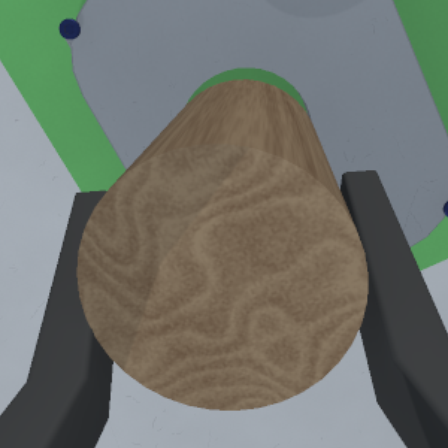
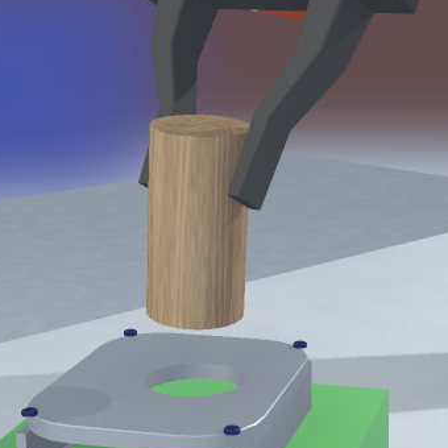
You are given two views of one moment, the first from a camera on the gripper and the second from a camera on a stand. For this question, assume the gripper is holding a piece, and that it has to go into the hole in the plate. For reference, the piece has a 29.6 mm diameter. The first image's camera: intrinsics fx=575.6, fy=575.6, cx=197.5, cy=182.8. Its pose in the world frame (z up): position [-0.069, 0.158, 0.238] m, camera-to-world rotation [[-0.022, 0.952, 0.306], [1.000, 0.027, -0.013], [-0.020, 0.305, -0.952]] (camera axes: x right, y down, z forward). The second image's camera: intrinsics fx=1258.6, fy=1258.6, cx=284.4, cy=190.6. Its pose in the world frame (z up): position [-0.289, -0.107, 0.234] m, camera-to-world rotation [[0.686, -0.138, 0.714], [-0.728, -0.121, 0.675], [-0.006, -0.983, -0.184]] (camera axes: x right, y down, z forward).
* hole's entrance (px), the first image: (245, 135)
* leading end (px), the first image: (242, 155)
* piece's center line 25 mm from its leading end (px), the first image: (235, 192)
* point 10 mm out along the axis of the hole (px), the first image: (248, 145)
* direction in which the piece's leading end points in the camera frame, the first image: [0.12, -0.28, 0.95]
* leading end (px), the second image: (195, 311)
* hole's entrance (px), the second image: (194, 379)
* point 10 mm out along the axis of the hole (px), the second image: (194, 347)
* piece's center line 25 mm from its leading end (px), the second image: (197, 232)
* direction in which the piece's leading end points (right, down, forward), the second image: [-0.05, 0.96, 0.27]
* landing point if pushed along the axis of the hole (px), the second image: (196, 381)
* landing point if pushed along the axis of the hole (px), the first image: (237, 130)
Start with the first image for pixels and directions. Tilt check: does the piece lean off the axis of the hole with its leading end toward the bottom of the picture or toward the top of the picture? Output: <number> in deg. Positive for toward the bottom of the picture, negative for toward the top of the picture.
2
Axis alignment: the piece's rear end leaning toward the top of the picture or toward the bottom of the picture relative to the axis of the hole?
up
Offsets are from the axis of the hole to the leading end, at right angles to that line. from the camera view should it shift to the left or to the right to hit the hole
to the right
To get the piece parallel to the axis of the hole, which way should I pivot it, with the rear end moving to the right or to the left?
right
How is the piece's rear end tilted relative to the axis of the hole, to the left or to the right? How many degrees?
6 deg left
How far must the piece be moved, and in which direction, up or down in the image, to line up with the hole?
1 mm down
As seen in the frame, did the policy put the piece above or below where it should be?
Above
